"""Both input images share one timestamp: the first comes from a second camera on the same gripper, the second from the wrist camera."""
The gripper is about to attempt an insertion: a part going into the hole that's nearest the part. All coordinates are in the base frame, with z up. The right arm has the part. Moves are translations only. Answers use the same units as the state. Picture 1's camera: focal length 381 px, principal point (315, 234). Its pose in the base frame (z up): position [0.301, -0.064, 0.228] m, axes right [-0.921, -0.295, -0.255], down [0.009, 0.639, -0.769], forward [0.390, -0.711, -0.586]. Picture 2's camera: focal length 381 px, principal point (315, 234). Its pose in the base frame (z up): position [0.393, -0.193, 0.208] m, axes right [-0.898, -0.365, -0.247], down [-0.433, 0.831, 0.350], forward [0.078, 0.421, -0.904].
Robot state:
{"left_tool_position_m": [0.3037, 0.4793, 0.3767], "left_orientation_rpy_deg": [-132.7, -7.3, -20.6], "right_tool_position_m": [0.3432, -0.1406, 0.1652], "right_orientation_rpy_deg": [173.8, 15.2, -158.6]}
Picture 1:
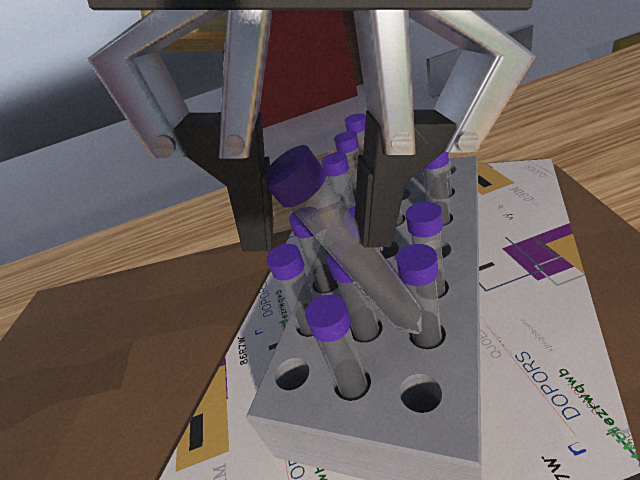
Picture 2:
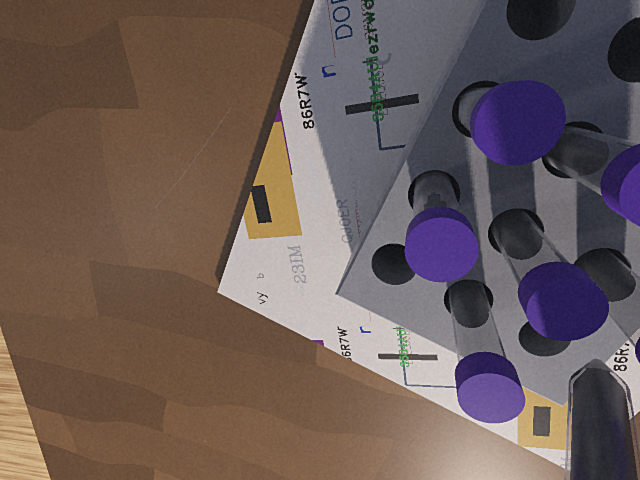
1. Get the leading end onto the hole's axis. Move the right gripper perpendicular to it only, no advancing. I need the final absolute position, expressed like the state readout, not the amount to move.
[0.3434, -0.1303, 0.1652]
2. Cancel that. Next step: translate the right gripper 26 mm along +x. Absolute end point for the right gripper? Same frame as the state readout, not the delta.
[0.3692, -0.1406, 0.1652]
